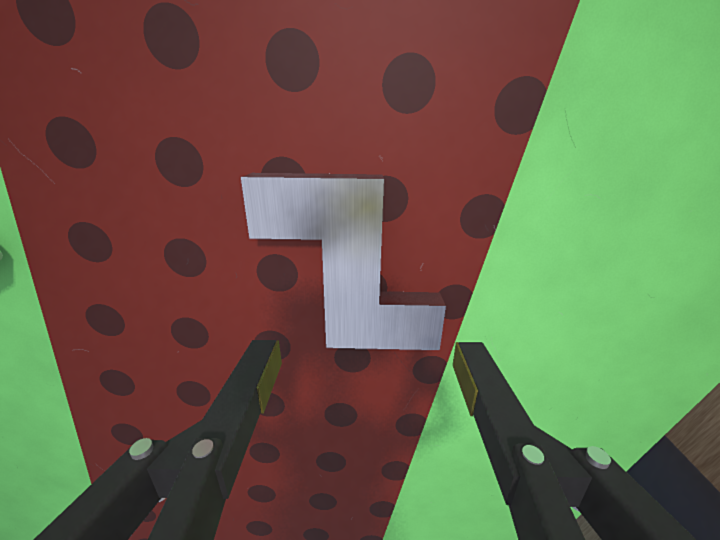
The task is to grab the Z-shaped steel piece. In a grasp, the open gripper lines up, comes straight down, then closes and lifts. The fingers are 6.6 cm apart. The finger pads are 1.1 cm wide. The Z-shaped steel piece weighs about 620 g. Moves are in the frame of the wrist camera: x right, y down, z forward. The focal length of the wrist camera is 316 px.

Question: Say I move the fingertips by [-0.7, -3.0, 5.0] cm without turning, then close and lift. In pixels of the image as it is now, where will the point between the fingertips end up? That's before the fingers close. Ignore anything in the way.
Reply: [351, 273]

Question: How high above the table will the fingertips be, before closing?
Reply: 1.2 cm

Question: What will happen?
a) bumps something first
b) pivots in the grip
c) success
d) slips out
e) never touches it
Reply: c

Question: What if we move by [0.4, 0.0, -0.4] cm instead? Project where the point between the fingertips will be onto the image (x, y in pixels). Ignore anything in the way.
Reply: [378, 355]

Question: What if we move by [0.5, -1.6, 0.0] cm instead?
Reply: [379, 309]

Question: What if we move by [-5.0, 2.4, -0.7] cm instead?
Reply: [226, 424]
